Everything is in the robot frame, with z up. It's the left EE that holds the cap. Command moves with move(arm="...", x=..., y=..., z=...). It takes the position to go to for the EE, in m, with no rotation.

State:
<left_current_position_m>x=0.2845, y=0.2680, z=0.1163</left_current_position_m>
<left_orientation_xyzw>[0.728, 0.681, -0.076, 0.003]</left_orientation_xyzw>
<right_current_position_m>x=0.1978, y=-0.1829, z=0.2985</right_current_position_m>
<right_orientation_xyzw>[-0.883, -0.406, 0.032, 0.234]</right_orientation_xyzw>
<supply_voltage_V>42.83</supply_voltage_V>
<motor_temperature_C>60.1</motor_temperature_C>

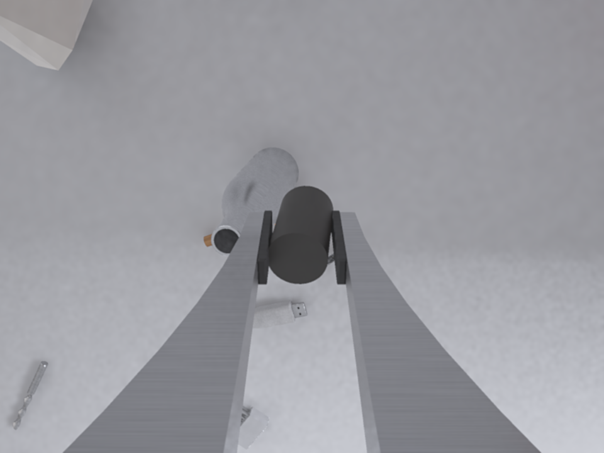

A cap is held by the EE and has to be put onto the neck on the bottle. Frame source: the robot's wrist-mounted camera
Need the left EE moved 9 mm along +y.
move(arm="left", x=0.2845, y=0.2770, z=0.1163)
